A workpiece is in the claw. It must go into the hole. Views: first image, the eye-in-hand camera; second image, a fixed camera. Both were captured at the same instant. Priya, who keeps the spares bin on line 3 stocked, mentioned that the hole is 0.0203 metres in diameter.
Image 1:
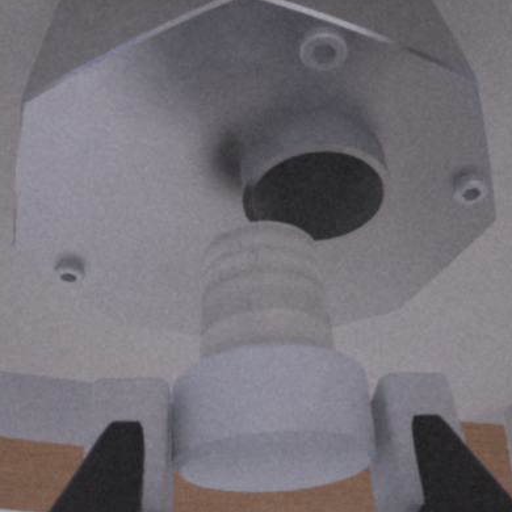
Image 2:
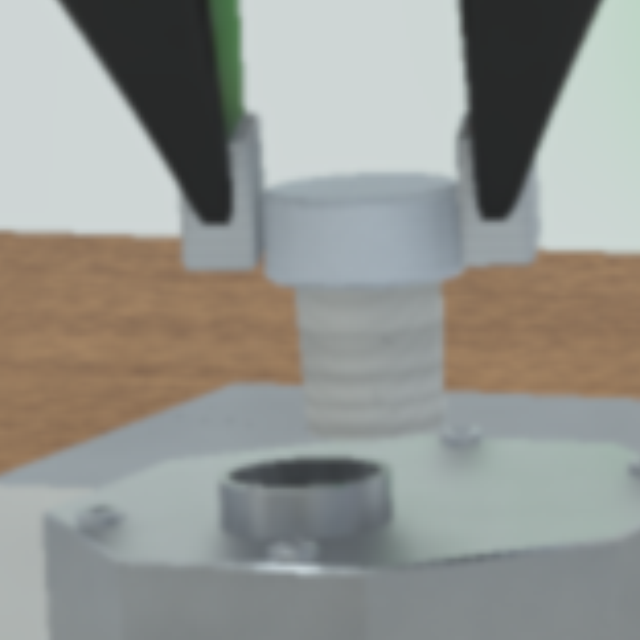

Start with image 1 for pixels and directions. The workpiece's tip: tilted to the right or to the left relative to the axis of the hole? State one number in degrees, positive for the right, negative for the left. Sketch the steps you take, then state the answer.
Tip at [259, 258]
30 mm back along its center line: [273, 440]
If it were straight, that would be at [270, 440]
The difference has a component of 3.1 px to the right
At about 7.4 px/mm, that's 3.1 / 7.4 = 0.4 mm
Its back end leans asin(0.4 / 30) = 1° that way, so its tip points to the left
Final answer: -1
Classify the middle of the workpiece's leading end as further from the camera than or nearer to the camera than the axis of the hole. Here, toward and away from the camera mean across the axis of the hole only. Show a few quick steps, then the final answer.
Image 1: tip at [259, 258], hole at [318, 199]
Image 2: tip at [376, 427], hole at [304, 472]
Let g be the gap along the axis, d the offset away from image 1's camera, and s the offset to the right in image 1
s ≈ -10.0 mm
In image 1 it looks 7.8 mm out along the axis: 0.75 g + 0.66 d + 0.05 s = 7.8
In image 2 it looks 5.7 mm out along the axis: 0.98 g + 0.2 d = 5.7
Solving: g = 4.2 mm, d = 7.8 mm
Final answer: Further
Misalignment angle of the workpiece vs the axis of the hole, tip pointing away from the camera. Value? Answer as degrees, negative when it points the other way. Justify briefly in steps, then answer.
If it were straight, the workpiece would be seen about 54° from end-on
It's seen about 54° from end-on
Its back end leans 54 - 54 = 0°
Final answer: 0
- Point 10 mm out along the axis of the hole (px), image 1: [326, 252]
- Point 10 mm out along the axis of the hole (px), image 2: [301, 401]
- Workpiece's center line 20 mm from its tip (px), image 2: [368, 286]
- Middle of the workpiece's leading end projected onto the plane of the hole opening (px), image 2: [377, 456]
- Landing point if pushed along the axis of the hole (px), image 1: [258, 237]
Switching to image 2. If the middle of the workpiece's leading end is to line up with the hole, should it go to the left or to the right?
Left
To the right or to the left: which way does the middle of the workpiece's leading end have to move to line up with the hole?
Left
